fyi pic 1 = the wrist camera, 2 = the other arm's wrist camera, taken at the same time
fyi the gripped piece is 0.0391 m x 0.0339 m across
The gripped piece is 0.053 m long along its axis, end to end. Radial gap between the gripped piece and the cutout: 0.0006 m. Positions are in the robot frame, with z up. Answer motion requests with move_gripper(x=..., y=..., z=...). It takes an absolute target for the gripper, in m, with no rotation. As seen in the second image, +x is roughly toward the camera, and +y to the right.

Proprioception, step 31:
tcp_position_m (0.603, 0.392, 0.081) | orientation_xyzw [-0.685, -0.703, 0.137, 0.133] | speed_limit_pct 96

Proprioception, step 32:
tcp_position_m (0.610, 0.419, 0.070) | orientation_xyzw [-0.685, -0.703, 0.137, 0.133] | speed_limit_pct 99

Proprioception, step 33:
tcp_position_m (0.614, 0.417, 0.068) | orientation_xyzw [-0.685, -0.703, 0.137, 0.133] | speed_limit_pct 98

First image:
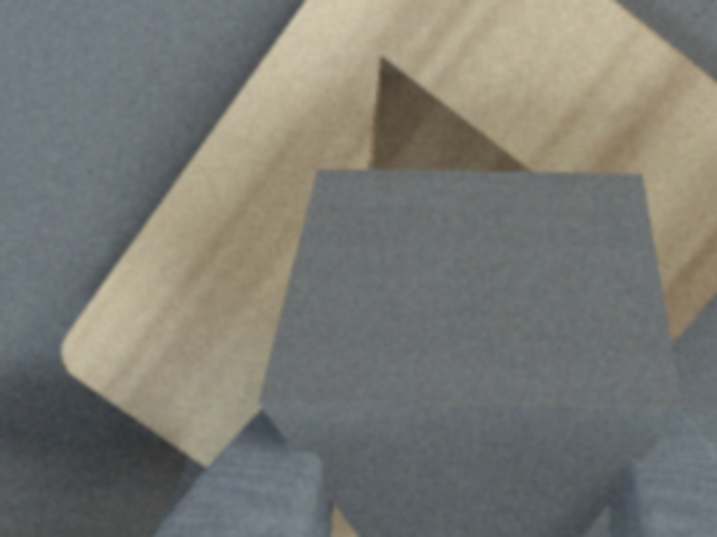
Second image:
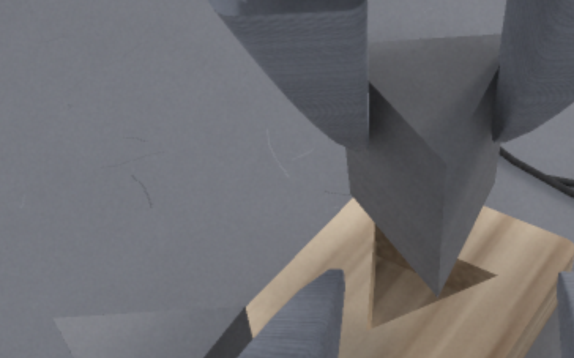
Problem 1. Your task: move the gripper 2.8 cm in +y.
move_gripper(x=0.614, y=0.445, z=0.068)
